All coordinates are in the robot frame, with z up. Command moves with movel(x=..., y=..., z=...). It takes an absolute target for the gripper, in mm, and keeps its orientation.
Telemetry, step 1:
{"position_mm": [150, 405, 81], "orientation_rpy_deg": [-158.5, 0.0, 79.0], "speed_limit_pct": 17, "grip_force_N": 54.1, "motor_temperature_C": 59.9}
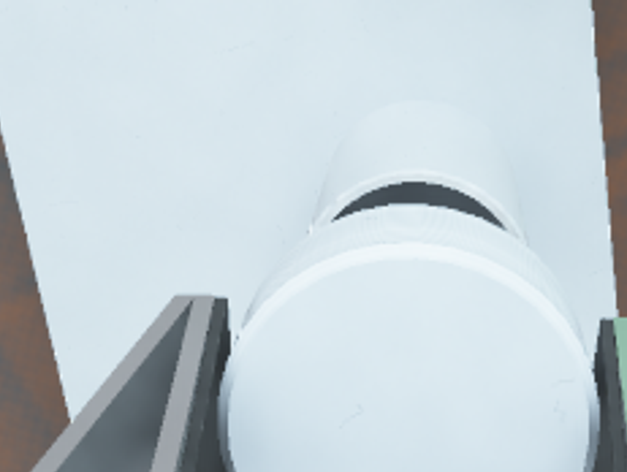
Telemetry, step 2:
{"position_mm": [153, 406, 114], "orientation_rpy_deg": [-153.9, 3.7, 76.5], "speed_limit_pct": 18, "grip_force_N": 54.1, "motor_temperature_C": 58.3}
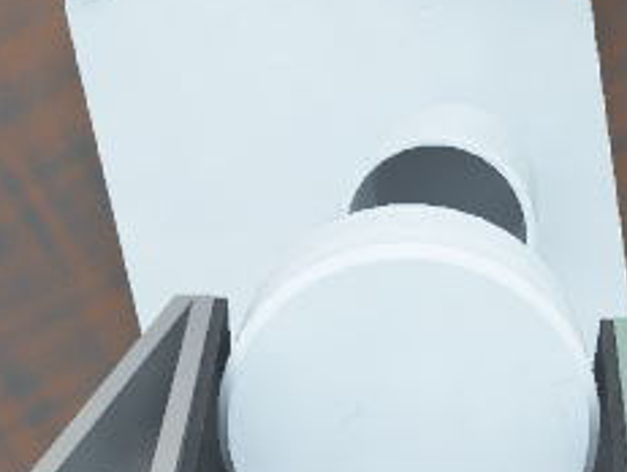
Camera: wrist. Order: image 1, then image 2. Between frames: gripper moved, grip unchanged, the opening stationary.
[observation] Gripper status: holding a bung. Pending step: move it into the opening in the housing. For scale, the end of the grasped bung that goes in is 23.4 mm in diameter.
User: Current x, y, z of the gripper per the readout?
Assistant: [153, 406, 114]
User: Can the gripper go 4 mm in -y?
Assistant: movel(x=153, y=402, z=114)
